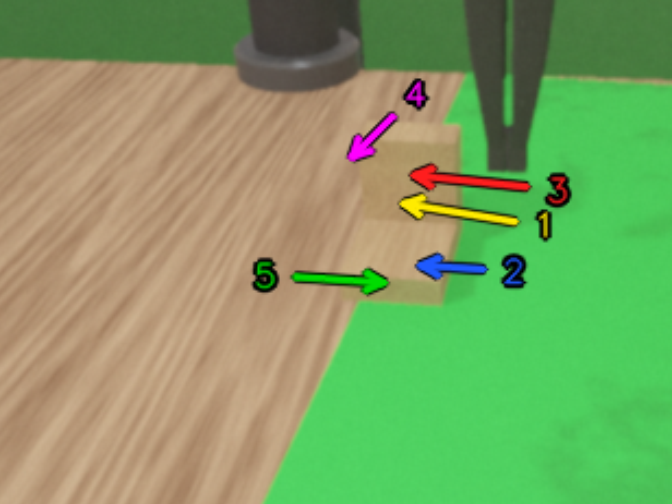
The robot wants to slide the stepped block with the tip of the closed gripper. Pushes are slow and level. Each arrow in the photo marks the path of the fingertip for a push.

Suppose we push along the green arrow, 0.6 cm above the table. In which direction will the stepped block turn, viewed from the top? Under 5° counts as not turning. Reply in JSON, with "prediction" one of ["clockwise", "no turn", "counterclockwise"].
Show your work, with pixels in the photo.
The push goes from (295, 276) to (383, 282).
In the photo, it goes mostly right.
The center of mass is at (408, 211). Projected to the push's height, it's at (409, 237).
The push's line passes below the center of mass.
Pushing right, below the center of mass, turns it counterclockwise.
Answer: {"prediction": "counterclockwise"}
